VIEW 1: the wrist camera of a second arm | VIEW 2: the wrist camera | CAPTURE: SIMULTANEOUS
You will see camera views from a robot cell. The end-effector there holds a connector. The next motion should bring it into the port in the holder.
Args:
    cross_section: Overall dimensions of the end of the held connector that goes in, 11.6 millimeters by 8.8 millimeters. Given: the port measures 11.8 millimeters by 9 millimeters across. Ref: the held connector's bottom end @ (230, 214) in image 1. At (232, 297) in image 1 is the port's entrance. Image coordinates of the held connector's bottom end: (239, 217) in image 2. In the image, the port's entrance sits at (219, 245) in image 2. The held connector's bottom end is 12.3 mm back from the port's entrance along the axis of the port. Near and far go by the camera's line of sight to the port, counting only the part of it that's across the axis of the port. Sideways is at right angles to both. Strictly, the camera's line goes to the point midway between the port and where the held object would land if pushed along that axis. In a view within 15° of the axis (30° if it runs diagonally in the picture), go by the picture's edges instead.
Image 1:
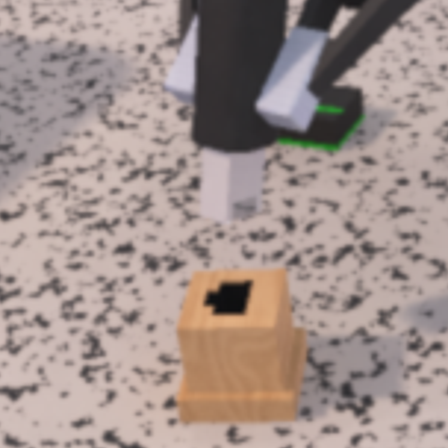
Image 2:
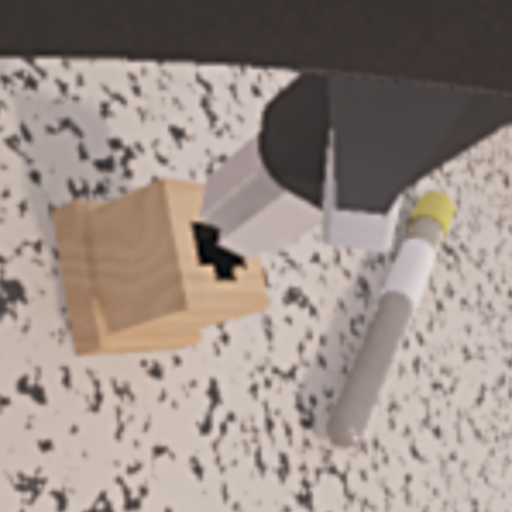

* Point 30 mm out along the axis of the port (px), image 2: (397, 182)
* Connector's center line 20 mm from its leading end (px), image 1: (236, 117)
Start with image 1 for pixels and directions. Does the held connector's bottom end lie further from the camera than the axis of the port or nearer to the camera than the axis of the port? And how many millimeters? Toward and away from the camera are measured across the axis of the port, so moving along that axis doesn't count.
11 mm further
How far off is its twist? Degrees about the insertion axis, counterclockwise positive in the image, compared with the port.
-29
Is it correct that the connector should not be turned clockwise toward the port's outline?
Yes
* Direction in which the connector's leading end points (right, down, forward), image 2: [-0.55, 0.29, 0.78]
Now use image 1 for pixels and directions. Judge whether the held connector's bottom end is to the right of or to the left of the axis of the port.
Right
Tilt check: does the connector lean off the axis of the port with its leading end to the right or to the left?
Left
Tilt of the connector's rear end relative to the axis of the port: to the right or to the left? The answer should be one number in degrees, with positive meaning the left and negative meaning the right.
-11
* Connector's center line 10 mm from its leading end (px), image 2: (286, 181)
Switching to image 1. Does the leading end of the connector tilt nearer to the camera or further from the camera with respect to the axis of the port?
Nearer
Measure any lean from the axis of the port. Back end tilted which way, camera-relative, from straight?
Away from the camera.
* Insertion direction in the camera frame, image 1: [0.09, 0.84, 0.54]
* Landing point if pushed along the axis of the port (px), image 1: (238, 266)
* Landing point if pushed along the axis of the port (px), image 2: (169, 244)
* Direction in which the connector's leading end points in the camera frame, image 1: [-0.08, 0.94, 0.33]
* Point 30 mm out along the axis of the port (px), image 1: (212, 166)
